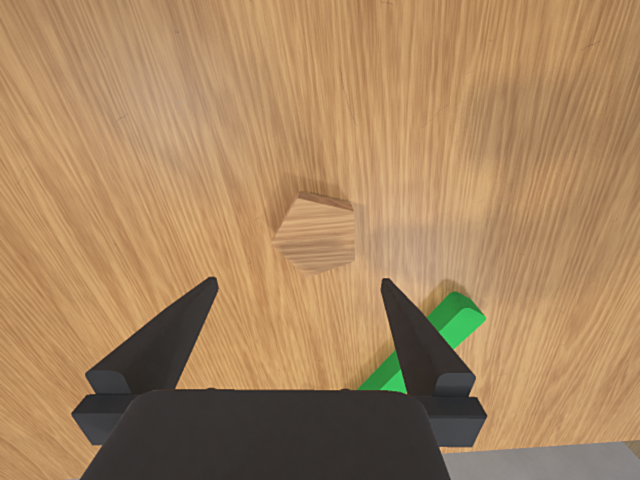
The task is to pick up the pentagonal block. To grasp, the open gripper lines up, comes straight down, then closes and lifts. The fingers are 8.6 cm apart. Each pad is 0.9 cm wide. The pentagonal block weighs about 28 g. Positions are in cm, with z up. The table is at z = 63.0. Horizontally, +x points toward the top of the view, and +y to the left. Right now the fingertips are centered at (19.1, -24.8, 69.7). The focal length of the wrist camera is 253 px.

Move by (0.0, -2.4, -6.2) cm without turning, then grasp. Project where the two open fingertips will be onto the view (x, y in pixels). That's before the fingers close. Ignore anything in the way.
(279, 233) and (394, 234)

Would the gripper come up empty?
Yes
